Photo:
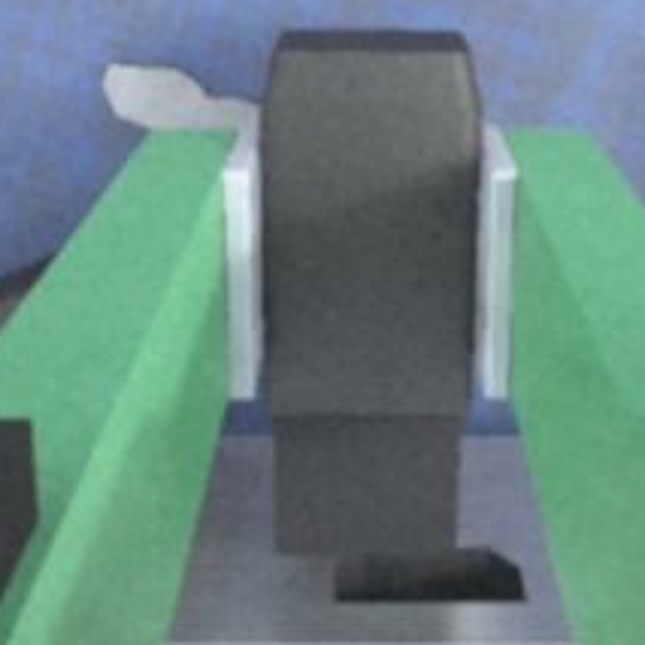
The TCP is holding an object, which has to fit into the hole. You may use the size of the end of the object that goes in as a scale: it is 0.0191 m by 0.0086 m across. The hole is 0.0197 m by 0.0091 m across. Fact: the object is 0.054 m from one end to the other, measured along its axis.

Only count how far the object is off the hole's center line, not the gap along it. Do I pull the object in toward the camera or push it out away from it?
Pull it in toward the camera, 2.8 mm.

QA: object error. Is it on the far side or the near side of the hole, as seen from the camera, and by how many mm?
Far side, 2.8 mm

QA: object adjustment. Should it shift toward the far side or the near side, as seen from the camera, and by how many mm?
Near side, 2.8 mm

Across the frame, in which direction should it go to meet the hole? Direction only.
right

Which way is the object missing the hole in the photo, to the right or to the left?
It's missing it to the left.
